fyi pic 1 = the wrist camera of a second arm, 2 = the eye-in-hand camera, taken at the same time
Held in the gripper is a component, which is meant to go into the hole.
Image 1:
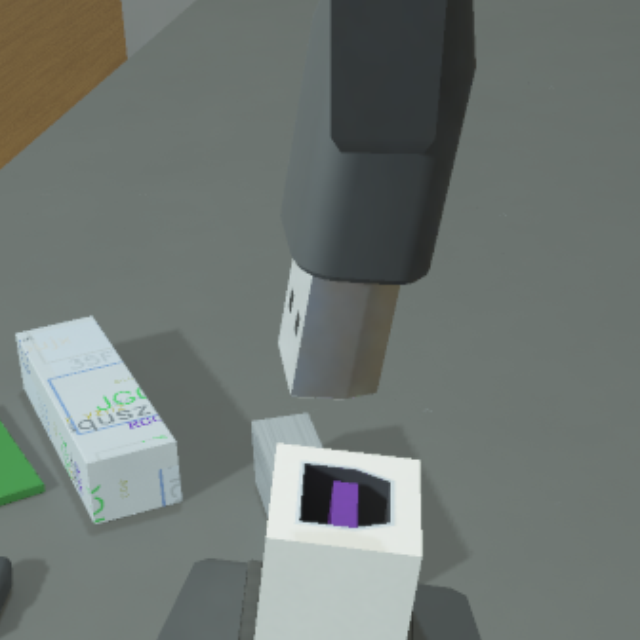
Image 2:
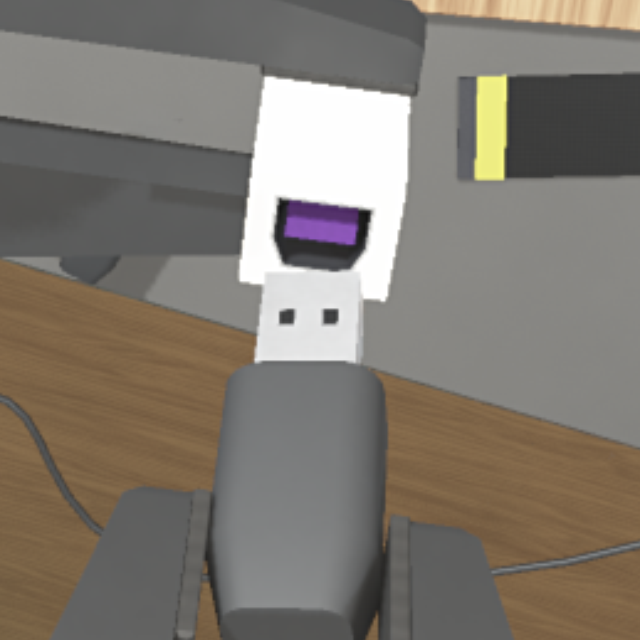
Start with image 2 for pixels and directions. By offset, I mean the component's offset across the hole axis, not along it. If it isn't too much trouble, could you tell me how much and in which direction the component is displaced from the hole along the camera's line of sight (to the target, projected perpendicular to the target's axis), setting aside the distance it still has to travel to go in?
3.0 mm toward the camera
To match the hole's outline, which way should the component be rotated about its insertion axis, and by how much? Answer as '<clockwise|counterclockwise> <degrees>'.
clockwise 11
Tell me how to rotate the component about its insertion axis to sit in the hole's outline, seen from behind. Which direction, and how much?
Clockwise, 11 degrees
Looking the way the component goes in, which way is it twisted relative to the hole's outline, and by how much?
Counterclockwise, 11°
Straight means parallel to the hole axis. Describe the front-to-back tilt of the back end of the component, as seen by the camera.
Leaning away from the camera
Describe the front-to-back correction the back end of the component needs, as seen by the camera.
Leaning toward the camera
